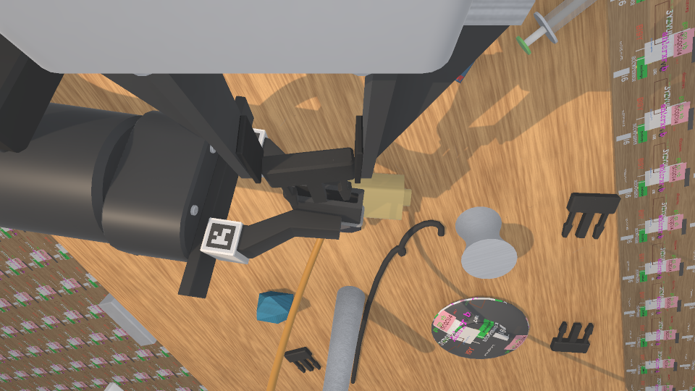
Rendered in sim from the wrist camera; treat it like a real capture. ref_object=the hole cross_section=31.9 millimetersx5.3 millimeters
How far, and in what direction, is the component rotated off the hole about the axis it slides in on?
13 degrees counterclockwise

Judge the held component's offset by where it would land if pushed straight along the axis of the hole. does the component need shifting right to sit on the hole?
yes

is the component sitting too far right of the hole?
no

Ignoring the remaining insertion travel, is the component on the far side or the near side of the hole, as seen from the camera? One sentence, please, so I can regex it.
It is on the near side.

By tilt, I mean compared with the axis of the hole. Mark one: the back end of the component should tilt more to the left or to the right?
right

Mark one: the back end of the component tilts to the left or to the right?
left

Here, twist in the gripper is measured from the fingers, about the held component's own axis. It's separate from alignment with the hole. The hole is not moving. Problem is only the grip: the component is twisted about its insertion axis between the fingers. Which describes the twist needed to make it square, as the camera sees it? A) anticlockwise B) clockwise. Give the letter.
B

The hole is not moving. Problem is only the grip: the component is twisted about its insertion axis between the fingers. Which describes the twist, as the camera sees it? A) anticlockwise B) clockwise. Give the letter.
A
